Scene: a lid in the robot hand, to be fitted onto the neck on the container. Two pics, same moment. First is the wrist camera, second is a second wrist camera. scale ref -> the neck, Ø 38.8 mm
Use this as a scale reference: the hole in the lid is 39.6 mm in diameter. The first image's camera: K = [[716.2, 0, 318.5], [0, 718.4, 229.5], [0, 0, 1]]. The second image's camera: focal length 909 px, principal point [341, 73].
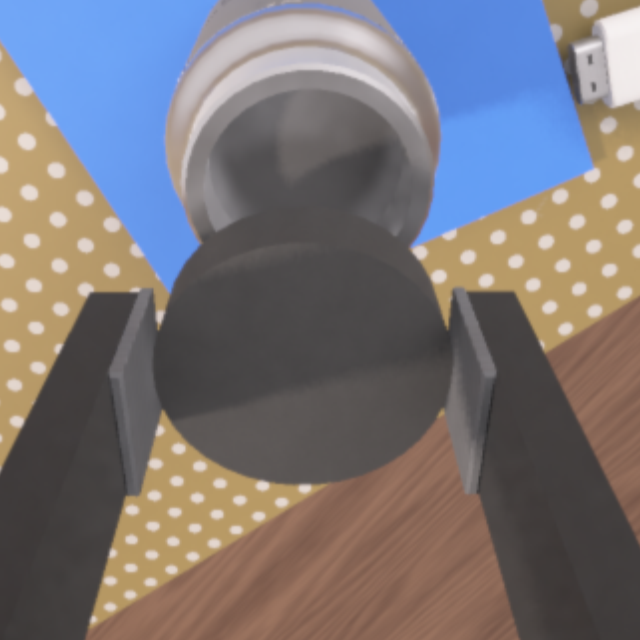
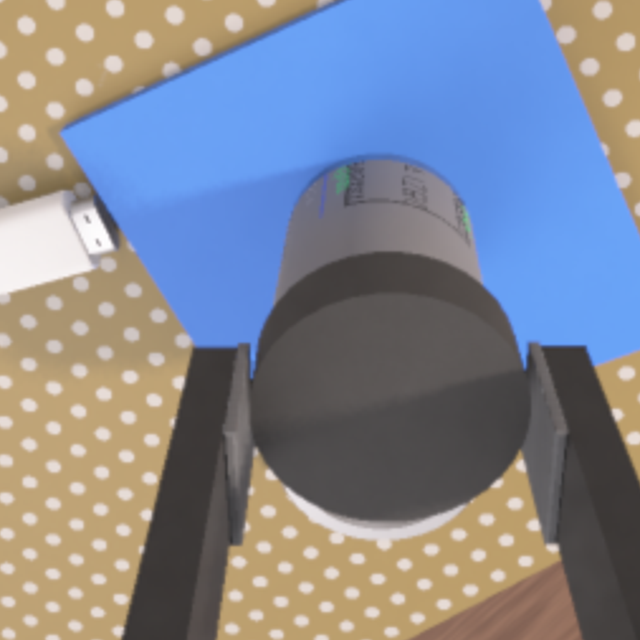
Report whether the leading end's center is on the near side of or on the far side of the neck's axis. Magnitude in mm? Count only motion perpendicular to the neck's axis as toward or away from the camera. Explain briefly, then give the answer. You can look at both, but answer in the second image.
The second image: leading end at [386, 364], neck at [379, 462]
The first image: leading end at [303, 329], neck at [309, 191]
Let g be the gap along the axis, d the offset away from the second image's camera, and s the offset to the right in the second image
s ≈ 1.3 mm
In the second image it looks -15.2 mm out along the axis: 0.69 g + 0.72 d = -15.2
In the first image it looks 22.1 mm out along the axis: 0.4 g - 0.91 d - 0.08 s = 22.1
Solving: g = 2.4 mm, d = -23.4 mm
Answer: Near side, 23.4 mm
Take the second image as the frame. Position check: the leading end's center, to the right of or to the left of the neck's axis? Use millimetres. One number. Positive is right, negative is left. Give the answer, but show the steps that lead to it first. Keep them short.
Leading end at [386, 364], neck at [379, 462]
Gap along the axis ≈ 2.4 mm
Pushed straight on, it lands at [386, 355]
Its miss has a component of 7.3 px right
Scale that way ≈ 5.67 px/mm
Offset = 7.3 / 5.67 = 1.3 mm
Answer: 1.3
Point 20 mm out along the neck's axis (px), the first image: [316, 255]
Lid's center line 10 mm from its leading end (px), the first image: [303, 367]
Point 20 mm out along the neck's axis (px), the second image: [379, 556]
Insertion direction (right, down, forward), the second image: [0.04, -0.35, 0.94]
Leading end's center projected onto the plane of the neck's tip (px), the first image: [302, 321]
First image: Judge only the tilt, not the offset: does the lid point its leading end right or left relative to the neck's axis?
Right
